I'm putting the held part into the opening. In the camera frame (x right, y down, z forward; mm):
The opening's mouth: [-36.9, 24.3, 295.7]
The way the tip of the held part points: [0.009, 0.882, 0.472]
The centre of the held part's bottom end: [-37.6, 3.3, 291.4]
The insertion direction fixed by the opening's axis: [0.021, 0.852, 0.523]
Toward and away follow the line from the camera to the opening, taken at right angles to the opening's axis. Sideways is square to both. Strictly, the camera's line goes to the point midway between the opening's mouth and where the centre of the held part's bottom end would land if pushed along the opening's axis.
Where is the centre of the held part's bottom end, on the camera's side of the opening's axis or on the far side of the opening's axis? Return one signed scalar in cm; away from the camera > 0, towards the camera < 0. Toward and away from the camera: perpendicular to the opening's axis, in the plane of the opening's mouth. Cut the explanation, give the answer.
+0.72

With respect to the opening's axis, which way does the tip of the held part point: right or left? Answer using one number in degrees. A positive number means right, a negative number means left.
-1

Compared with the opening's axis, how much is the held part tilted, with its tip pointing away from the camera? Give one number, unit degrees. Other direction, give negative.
-3

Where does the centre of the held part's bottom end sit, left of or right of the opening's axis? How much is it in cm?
Right, 0.09 cm
